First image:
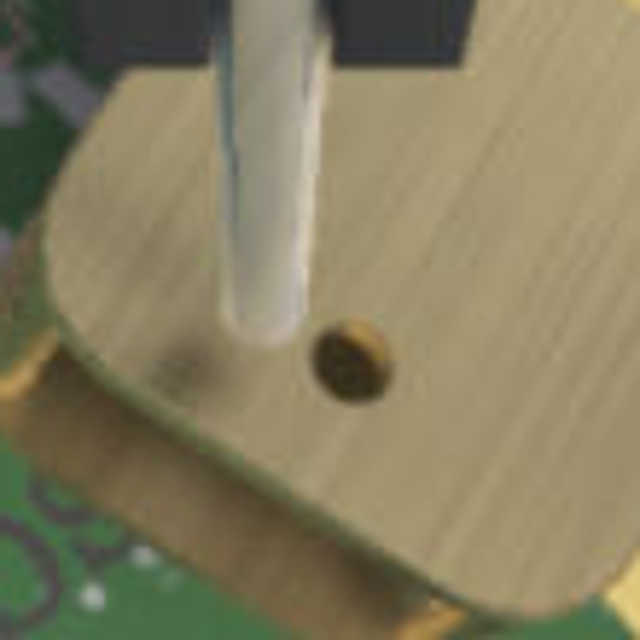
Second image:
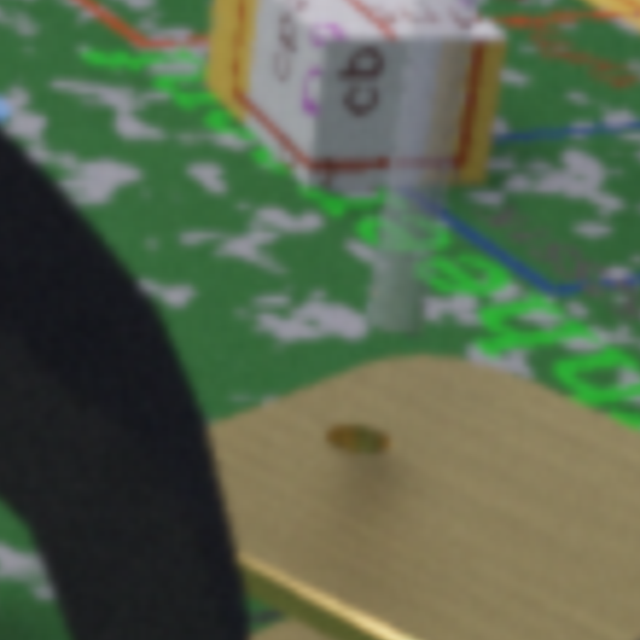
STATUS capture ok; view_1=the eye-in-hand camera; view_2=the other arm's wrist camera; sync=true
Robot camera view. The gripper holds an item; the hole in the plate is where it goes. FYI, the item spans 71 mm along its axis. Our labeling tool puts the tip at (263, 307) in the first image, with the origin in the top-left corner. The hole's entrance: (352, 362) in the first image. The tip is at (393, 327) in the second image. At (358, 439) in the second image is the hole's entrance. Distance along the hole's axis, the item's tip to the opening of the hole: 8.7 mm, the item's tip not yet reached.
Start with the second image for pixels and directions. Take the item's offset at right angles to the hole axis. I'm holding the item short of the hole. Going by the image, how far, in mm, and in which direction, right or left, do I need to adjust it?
2.0 mm, left
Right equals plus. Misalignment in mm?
2.0 mm
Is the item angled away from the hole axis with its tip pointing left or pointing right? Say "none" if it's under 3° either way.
none
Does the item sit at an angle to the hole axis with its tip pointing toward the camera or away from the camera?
Toward
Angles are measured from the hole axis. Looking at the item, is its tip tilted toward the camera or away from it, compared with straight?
toward
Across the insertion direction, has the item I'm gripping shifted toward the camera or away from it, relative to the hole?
It has shifted away from the camera.
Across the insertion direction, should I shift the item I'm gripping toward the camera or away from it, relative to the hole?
I should shift it toward the camera.
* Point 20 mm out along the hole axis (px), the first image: (444, 286)
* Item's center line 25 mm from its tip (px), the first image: (266, 192)
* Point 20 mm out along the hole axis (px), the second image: (382, 261)
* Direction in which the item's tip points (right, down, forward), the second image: [-0.17, 0.96, 0.22]
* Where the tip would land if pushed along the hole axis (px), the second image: (383, 401)
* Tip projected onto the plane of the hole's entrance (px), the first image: (230, 339)
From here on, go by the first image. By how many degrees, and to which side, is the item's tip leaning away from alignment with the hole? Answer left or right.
16 degrees, right
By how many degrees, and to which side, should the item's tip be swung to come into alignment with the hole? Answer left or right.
16 degrees, left
